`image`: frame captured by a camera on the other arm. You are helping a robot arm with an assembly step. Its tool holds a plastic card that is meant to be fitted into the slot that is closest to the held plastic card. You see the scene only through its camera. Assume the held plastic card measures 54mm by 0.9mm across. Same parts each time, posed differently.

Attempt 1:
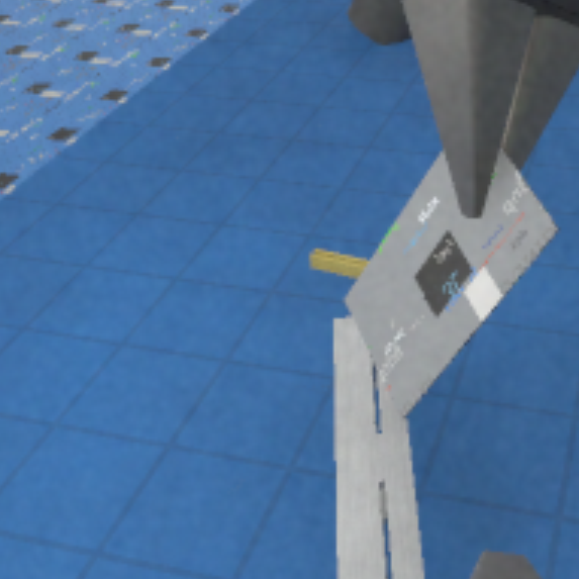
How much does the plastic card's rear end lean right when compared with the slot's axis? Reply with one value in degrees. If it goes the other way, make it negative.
32

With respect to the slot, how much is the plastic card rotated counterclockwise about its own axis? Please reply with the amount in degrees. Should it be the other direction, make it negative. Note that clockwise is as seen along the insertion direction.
22

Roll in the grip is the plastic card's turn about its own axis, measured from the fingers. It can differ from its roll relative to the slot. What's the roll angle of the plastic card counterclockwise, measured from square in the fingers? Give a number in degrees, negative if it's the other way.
-4
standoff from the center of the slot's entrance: 13.0 mm

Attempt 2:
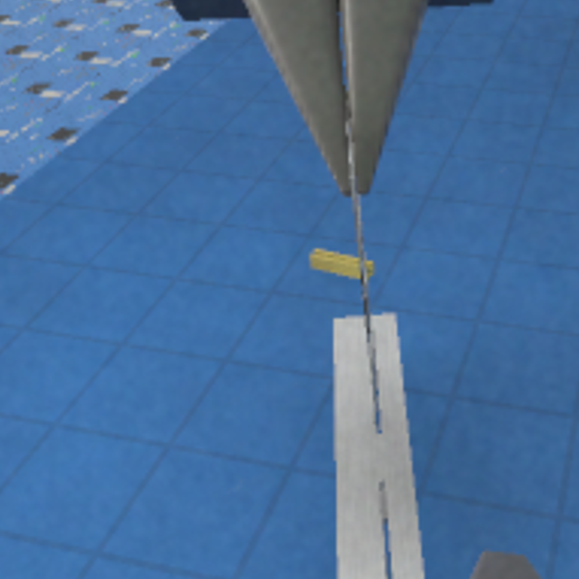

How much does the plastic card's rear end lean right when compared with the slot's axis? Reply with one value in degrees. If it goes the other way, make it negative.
0

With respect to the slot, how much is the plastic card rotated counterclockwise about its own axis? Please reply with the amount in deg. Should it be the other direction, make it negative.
0

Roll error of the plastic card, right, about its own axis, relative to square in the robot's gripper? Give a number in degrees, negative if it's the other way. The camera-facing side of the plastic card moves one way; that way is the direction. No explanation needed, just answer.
0
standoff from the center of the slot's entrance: 9.2 mm

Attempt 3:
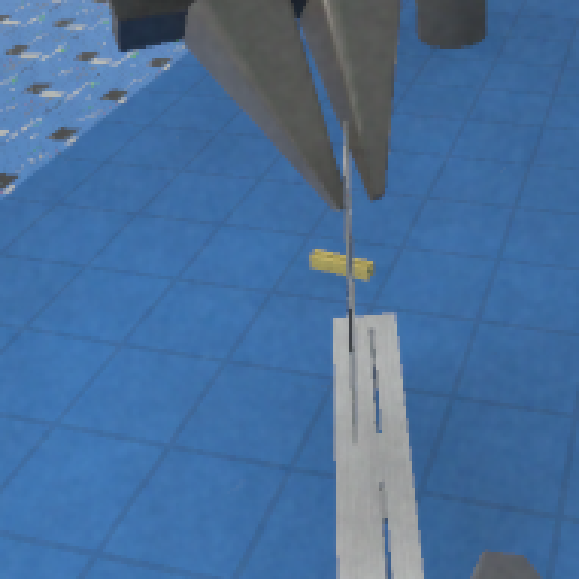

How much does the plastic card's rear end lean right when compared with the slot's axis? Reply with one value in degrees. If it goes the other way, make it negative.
4

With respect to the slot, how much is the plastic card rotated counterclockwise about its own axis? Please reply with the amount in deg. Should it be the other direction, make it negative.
-1

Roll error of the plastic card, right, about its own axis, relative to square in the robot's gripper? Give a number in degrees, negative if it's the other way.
-23
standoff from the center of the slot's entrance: 12.7 mm

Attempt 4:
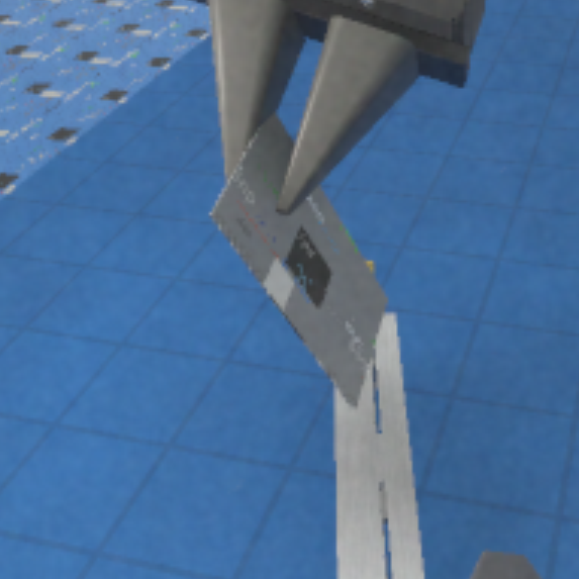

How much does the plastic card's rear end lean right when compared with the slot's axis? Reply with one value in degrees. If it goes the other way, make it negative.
-21

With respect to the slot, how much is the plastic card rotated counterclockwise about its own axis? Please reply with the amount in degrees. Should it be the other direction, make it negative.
-17

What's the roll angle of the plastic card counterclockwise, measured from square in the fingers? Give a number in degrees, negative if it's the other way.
7
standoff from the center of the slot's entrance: 6.7 mm

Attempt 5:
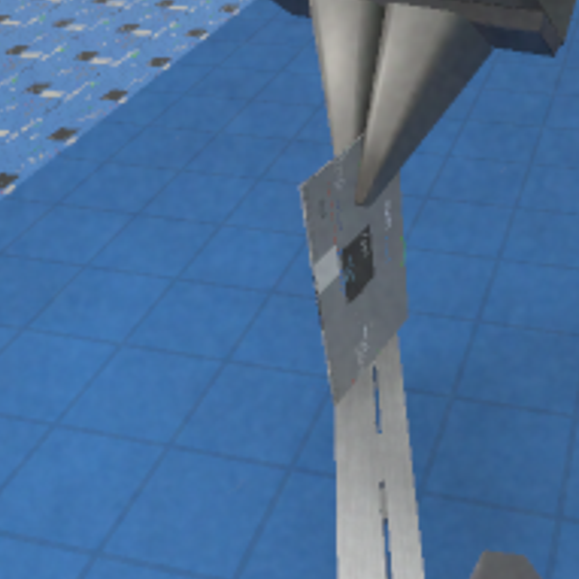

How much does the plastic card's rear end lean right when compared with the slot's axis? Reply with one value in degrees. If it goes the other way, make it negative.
0

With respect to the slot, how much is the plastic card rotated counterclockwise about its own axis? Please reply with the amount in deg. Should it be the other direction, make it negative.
-33

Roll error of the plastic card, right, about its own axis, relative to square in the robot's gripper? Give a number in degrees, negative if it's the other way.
0
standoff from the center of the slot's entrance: 0.2 mm

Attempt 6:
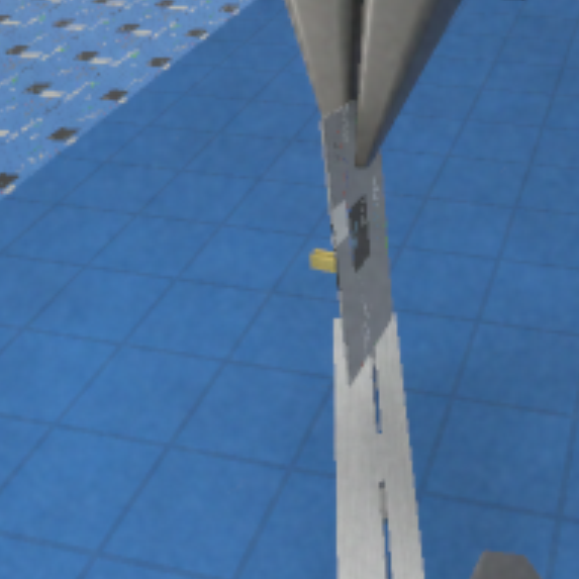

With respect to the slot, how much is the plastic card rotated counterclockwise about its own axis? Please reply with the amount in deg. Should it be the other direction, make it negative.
-18

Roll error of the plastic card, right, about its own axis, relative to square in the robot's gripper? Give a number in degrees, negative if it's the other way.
-1
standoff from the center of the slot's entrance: 8.6 mm

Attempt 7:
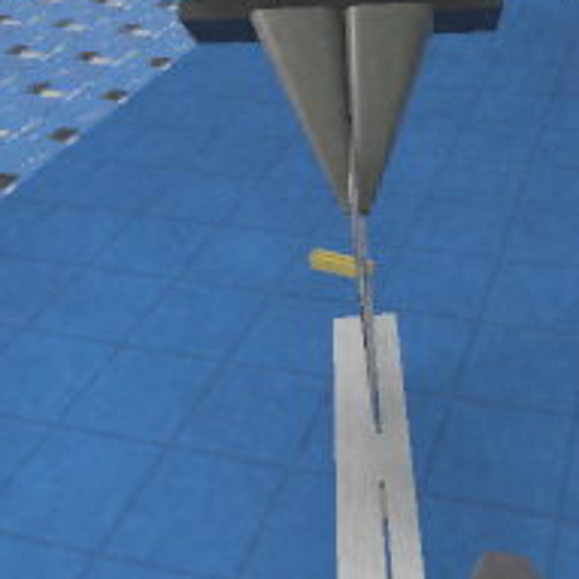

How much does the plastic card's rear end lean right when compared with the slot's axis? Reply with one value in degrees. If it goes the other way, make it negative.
0

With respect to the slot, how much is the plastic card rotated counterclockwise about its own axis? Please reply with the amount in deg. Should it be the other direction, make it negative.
-2

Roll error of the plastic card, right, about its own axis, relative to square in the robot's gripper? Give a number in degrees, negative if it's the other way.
0
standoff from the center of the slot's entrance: 0.3 mm
